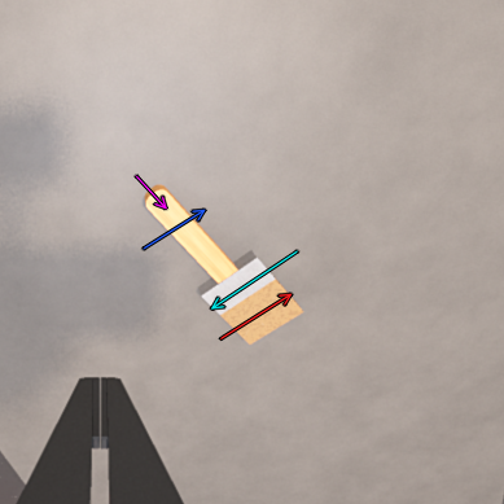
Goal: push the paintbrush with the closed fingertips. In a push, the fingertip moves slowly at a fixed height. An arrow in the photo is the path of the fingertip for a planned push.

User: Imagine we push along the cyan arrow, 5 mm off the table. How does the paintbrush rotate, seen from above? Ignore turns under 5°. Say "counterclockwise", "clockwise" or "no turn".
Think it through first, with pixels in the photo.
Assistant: The push goes from [297, 251] to [212, 308].
In the photo, it goes mostly left.
The center of mass is at [230, 277].
The push's line passes below the center of mass.
Pushing left, below the center of mass, turns it clockwise.
Answer: clockwise
